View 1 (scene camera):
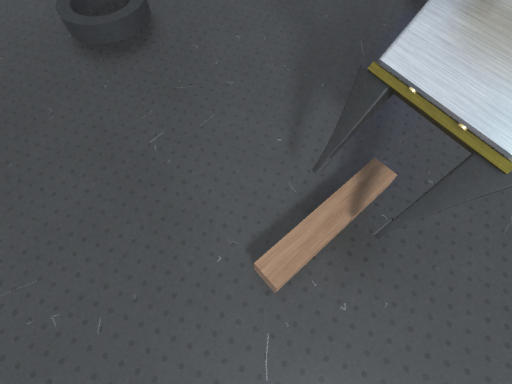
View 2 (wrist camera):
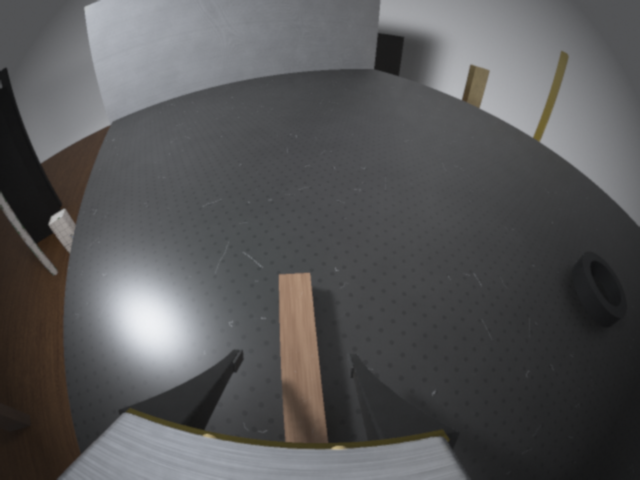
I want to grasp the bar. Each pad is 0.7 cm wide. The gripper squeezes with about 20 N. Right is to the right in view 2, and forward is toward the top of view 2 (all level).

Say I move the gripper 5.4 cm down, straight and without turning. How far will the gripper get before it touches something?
About 4.1 cm

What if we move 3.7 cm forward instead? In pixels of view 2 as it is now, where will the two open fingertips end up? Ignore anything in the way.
(252, 298) and (343, 301)
